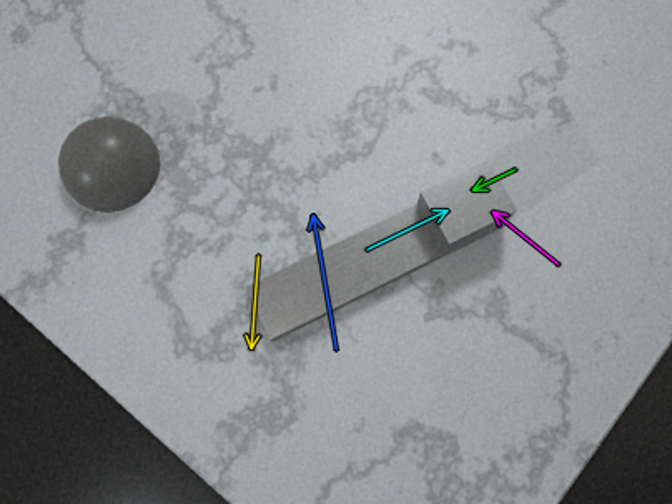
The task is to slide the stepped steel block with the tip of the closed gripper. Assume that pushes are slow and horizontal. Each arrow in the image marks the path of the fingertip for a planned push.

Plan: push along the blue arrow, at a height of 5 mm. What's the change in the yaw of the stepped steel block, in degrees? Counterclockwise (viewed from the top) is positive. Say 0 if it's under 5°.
-41
